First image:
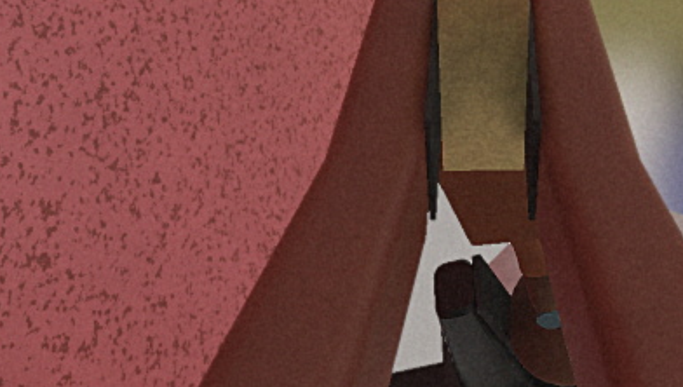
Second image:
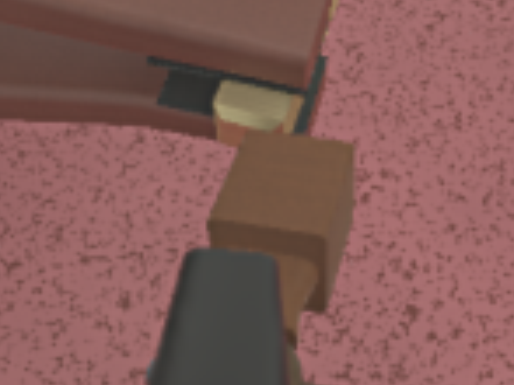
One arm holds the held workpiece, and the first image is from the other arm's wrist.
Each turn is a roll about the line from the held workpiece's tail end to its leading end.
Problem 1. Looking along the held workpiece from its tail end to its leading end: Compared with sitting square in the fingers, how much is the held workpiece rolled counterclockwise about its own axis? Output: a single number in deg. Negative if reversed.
9
